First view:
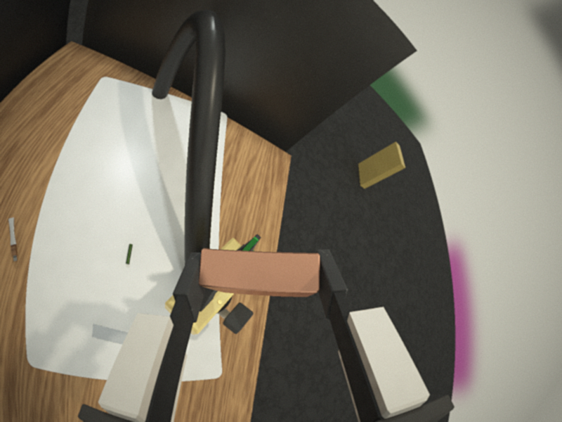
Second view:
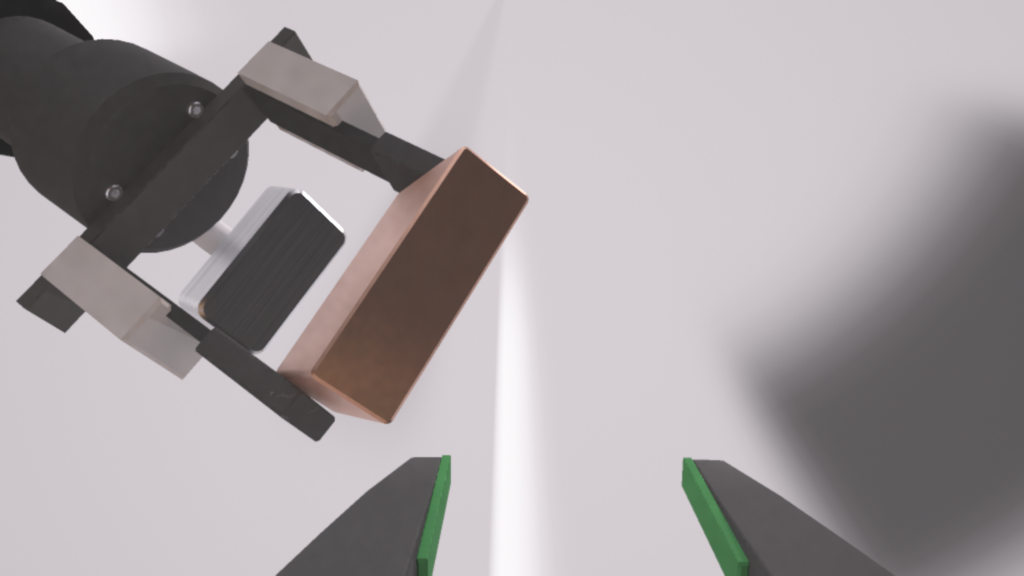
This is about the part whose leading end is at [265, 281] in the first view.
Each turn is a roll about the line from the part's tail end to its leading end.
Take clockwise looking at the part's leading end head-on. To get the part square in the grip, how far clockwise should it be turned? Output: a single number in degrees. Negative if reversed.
5

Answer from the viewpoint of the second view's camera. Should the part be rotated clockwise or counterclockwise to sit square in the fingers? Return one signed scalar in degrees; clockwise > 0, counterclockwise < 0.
5

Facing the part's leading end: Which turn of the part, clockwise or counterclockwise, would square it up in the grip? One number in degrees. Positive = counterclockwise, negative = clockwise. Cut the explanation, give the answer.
-5

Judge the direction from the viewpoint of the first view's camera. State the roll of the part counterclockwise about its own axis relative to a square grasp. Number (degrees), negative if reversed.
-5
